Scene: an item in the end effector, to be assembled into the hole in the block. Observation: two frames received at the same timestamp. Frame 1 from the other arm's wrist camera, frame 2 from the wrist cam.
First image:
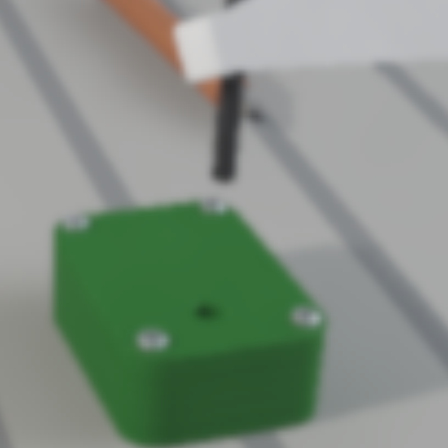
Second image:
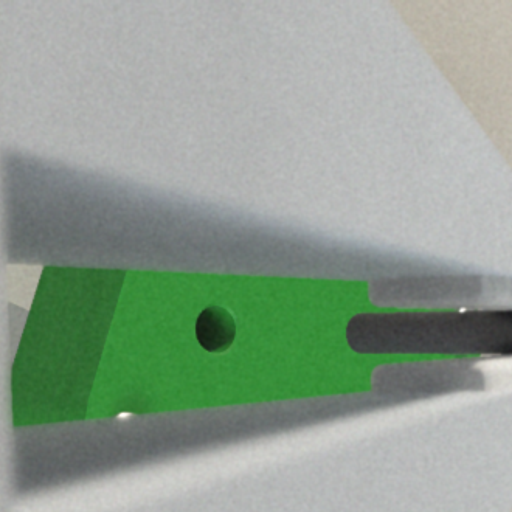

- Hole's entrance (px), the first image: (209, 310)
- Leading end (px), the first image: (223, 178)
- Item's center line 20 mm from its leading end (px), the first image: (231, 78)
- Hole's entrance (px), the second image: (217, 329)
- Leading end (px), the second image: (361, 333)
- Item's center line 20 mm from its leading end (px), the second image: (482, 332)
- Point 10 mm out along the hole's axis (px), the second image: (263, 327)
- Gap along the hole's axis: 28.9 mm
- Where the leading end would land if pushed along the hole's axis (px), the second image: (217, 337)
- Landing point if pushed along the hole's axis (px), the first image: (213, 309)
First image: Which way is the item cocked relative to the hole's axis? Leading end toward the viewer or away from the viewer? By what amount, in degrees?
Toward, 0.6 degrees
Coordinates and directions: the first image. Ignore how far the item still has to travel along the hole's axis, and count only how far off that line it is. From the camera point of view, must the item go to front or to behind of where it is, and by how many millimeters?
To front, 0.7 mm
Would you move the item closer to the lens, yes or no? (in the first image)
Yes
